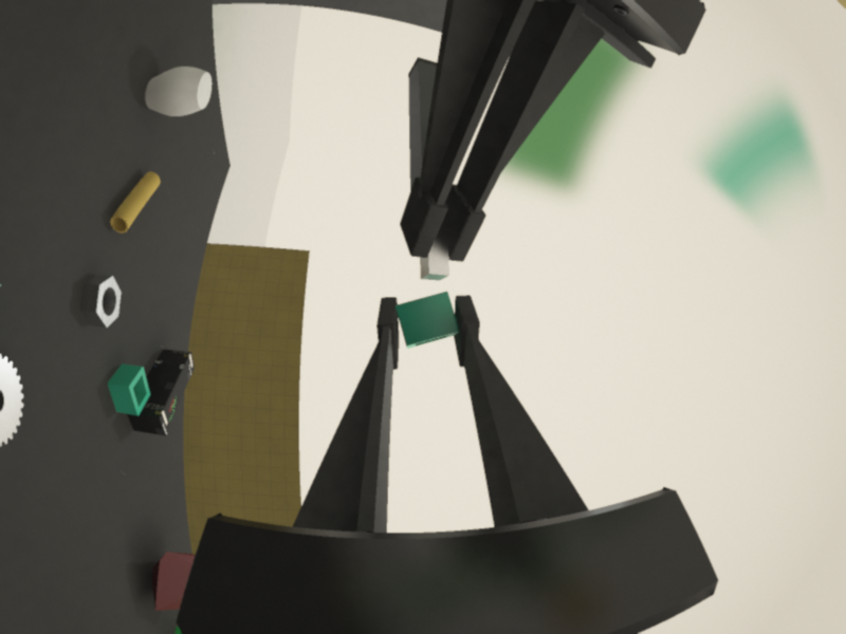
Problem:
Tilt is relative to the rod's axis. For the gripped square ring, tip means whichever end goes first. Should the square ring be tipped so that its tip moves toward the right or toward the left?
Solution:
Its tip should move toward the right.

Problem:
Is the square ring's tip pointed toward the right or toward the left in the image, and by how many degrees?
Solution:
Toward the left, 14°

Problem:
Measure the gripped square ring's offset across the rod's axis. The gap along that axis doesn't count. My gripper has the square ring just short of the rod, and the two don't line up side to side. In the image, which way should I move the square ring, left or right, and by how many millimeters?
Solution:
Right, 6.5 mm

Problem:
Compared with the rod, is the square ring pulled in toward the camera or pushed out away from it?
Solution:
Pushed out
